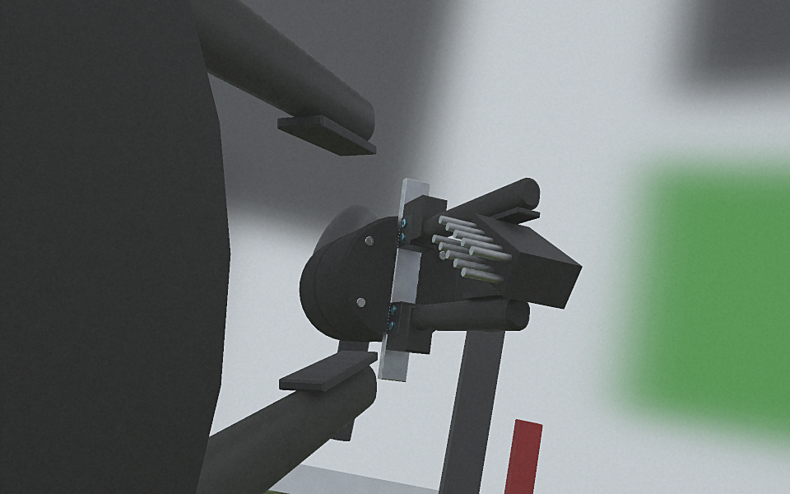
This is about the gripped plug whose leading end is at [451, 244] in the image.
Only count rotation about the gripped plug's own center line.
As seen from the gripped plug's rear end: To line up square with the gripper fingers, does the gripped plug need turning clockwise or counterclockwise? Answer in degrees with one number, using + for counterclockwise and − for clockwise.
-29.1
